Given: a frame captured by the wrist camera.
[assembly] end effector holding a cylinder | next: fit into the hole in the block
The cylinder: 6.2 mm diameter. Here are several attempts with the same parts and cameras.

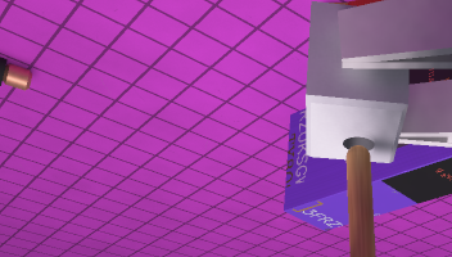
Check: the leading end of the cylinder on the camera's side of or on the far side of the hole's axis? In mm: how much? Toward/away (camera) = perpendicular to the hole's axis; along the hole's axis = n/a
camera's side, 1 mm
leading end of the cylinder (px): x=357, y=147

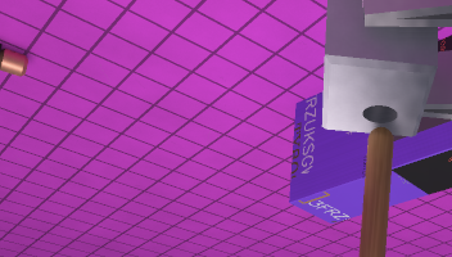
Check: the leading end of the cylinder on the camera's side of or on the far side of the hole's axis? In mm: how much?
far side, 4 mm
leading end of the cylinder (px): x=381, y=127

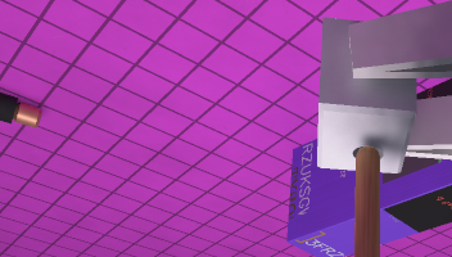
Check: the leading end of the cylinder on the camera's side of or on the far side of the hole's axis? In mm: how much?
camera's side, 7 mm
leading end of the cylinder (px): x=368, y=148

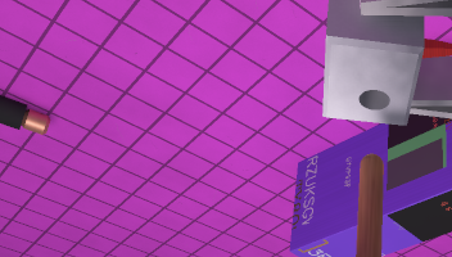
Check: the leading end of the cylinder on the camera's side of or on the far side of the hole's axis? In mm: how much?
far side, 4 mm
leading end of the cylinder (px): x=372, y=156

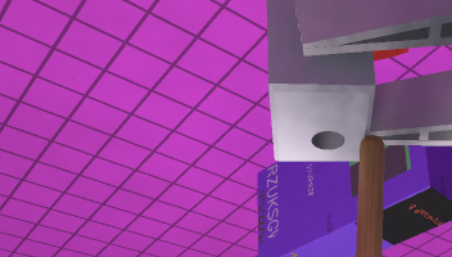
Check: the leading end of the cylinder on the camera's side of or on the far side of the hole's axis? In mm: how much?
camera's side, 1 mm
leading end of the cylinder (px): x=372, y=136

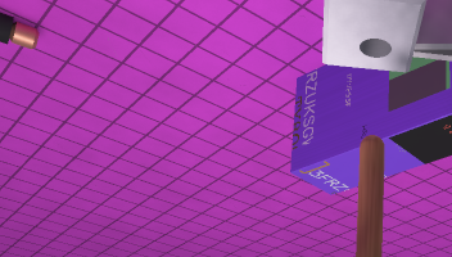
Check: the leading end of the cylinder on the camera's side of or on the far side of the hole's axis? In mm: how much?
0 mm
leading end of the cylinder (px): x=372, y=136

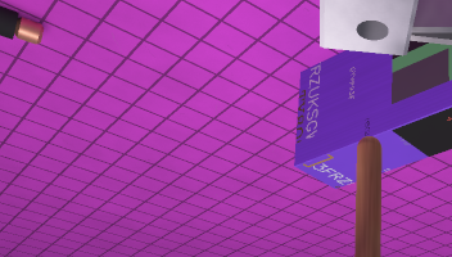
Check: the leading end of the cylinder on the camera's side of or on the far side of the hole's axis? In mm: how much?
far side, 2 mm
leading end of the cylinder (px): x=369, y=137

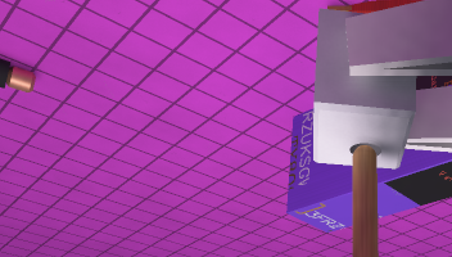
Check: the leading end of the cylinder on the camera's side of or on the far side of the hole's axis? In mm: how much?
camera's side, 2 mm
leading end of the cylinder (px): x=364, y=147
